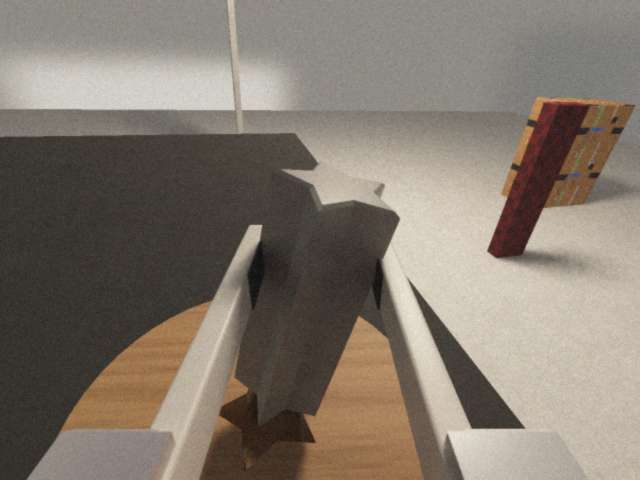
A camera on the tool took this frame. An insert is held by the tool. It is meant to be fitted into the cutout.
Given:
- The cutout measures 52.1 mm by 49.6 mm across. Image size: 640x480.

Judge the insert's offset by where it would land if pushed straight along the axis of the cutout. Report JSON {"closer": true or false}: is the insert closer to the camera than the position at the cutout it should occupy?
{"closer": false}
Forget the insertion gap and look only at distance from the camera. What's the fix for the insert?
Move it toward the camera.
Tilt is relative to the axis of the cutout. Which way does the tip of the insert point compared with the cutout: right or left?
Left
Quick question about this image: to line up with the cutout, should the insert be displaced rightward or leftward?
It should be displaced leftward.
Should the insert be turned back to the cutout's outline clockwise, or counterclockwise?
counterclockwise
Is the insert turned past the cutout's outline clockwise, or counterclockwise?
clockwise
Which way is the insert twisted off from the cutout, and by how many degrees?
Clockwise, 4°
